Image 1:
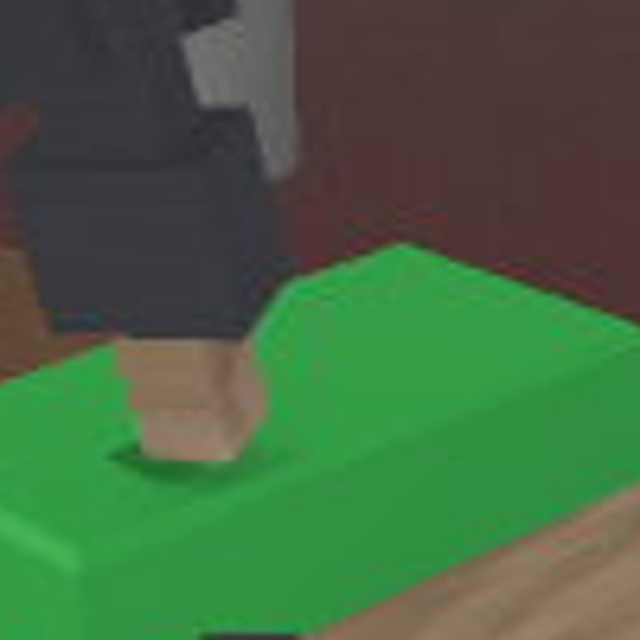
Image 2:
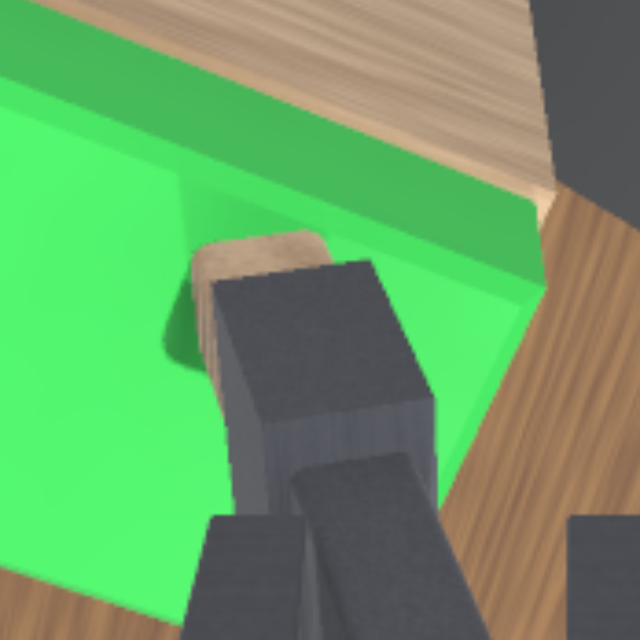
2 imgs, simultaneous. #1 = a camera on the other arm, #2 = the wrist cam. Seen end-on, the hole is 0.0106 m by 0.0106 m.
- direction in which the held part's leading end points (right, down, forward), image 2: [-0.28, -0.62, 0.73]
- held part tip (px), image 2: (261,294)
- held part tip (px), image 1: (206,431)
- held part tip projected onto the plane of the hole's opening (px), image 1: (208,466)
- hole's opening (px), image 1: (179,453)
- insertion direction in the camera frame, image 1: [-0.03, 0.83, 0.55]
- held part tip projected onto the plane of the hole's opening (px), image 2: (263,272)
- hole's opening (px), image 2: (244,321)
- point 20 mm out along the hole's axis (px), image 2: (229,451)
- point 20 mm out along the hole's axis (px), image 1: (167,256)
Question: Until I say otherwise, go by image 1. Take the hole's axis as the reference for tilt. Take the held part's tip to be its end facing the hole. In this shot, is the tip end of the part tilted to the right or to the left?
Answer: It's tilted to the right.
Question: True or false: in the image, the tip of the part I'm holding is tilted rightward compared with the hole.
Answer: True
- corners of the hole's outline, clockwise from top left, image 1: (102,455), (188,421), (258,452), (170,487)
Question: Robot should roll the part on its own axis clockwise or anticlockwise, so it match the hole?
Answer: clockwise
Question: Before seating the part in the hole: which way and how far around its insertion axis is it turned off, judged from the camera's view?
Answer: counterclockwise 25°
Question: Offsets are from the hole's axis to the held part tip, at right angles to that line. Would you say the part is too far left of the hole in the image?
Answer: No
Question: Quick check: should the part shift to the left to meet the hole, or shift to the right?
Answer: It should shift to the left.
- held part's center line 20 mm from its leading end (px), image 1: (154,250)
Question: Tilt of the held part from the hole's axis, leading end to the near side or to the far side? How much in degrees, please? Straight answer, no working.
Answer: far side, 9 deg
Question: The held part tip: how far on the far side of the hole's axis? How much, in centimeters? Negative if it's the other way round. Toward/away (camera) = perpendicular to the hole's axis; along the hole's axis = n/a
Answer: -0.34
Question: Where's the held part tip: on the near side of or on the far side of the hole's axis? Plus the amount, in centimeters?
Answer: near side, 0.34 cm
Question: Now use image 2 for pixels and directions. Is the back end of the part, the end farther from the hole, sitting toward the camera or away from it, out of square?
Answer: Away from it
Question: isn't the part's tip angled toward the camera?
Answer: yes
